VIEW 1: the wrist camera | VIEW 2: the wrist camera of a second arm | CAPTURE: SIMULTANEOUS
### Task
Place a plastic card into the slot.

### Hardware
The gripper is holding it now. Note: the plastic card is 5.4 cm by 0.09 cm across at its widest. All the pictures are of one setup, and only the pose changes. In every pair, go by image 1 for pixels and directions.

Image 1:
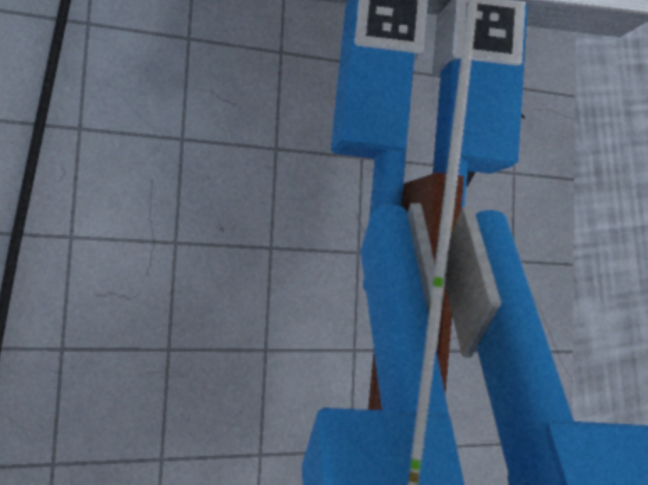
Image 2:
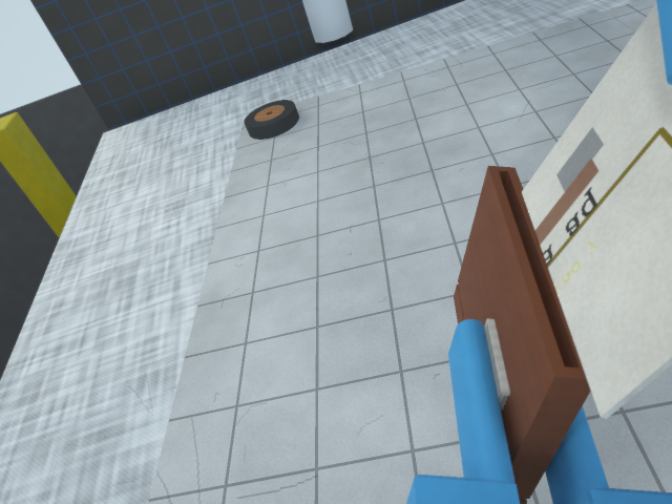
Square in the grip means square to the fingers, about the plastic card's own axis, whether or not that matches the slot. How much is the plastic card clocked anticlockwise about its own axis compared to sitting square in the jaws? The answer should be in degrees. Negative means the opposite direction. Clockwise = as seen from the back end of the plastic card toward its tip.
-6
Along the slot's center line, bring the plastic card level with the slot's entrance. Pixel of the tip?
[441, 255]

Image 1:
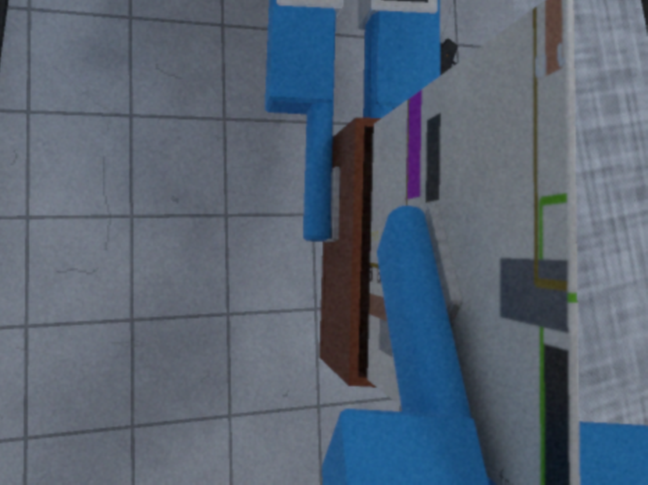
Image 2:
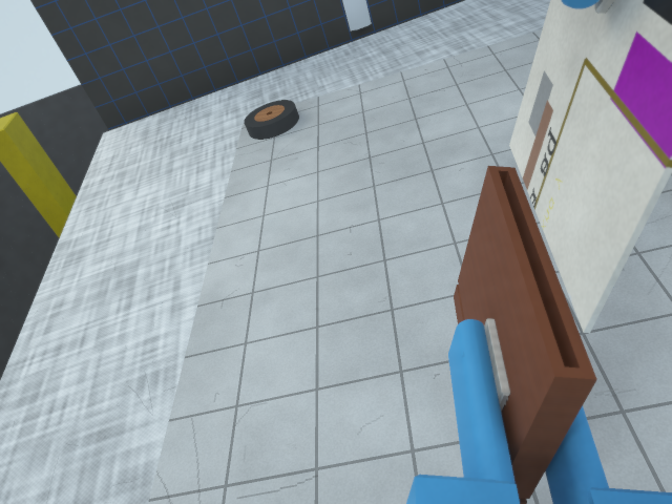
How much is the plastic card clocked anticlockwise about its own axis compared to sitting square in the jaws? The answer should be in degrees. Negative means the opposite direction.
0
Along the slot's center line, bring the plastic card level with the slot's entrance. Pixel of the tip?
[366, 249]
